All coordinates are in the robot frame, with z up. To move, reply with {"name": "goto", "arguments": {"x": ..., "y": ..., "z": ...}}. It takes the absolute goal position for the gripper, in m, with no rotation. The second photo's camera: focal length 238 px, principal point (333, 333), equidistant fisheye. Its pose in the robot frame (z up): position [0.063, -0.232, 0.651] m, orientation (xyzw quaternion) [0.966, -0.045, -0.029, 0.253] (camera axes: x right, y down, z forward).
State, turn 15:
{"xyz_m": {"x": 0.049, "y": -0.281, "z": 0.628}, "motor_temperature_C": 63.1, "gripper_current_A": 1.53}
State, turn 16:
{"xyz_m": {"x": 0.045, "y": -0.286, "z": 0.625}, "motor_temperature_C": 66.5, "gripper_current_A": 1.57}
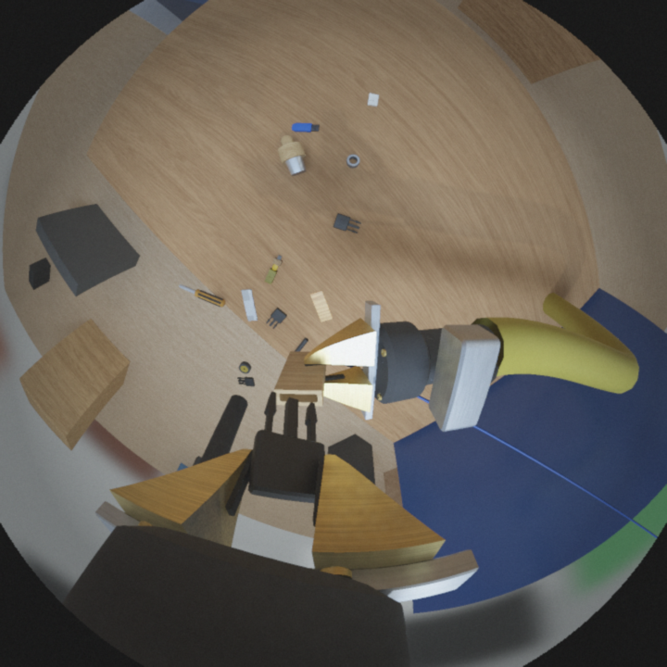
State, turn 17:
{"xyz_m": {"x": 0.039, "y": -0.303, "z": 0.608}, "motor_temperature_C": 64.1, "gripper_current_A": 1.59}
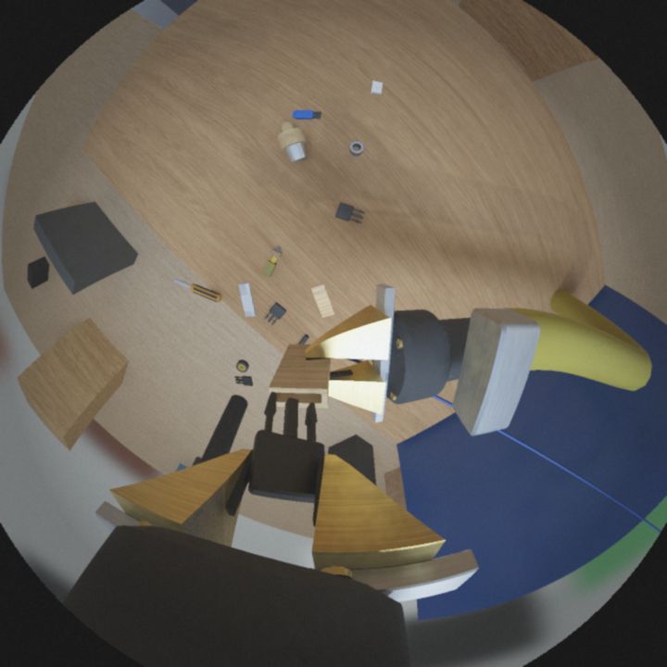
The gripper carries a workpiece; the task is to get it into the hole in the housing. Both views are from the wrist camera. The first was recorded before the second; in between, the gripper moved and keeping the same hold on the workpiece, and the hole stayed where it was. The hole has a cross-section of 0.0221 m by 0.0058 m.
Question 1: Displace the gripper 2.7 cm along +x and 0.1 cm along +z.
{"name": "goto", "arguments": {"x": 0.066, "y": -0.303, "z": 0.609}}

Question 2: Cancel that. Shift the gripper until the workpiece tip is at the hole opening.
{"name": "goto", "arguments": {"x": 0.038, "y": -0.312, "z": 0.598}}

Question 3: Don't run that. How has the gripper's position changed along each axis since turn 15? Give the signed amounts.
{"x": -0.010, "y": -0.022, "z": -0.020}

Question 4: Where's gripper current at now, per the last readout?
1.59 A
